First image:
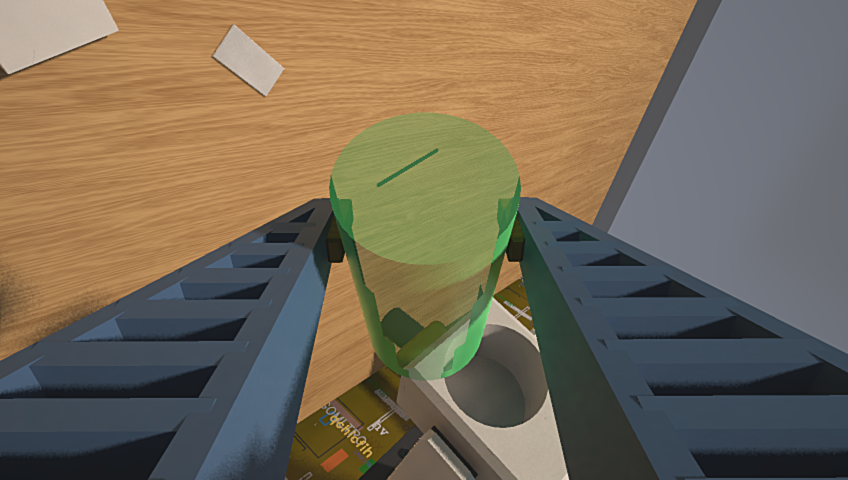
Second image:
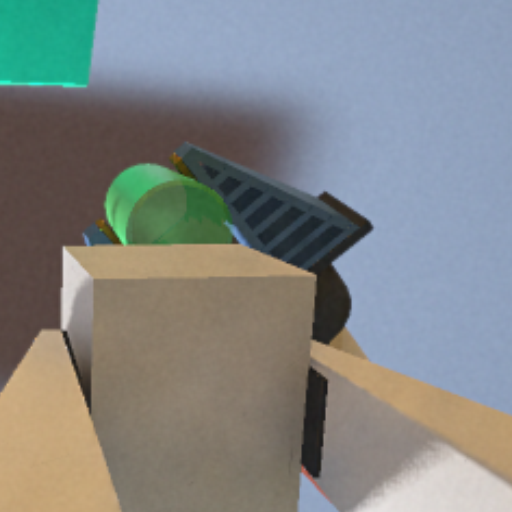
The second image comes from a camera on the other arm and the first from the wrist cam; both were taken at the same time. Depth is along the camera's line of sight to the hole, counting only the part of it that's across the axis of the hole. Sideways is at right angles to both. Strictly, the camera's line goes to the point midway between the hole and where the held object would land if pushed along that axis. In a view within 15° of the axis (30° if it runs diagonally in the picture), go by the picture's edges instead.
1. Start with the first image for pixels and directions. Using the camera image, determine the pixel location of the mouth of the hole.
(496, 372)
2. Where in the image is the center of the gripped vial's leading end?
(425, 324)
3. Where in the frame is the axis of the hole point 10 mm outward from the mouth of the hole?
(504, 359)
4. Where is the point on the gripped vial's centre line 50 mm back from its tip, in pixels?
(425, 204)
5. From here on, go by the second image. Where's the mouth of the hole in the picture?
(145, 328)
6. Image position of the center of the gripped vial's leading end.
(180, 233)
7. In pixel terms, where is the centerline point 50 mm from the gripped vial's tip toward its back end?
(148, 206)
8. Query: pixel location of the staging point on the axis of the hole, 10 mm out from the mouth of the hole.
(133, 316)
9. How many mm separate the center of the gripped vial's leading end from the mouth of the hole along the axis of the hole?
26.6 mm
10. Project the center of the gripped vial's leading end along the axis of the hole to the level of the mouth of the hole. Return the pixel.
(221, 252)
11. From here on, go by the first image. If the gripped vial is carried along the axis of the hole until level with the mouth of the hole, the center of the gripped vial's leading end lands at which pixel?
(415, 365)
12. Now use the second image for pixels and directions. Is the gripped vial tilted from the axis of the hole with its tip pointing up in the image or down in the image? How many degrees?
Down, 1°
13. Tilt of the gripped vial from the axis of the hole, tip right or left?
Left
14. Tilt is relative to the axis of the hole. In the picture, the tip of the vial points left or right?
left
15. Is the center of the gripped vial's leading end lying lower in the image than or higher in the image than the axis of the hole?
Higher
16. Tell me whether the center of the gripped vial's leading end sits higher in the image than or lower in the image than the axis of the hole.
Higher
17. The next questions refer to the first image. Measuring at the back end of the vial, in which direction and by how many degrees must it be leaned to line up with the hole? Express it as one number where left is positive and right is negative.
-4°
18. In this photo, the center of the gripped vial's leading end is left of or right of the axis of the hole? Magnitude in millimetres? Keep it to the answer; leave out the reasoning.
Left, 21.7 mm
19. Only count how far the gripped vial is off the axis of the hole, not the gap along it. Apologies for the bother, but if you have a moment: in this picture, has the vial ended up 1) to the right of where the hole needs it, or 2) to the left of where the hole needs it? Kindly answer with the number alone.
2
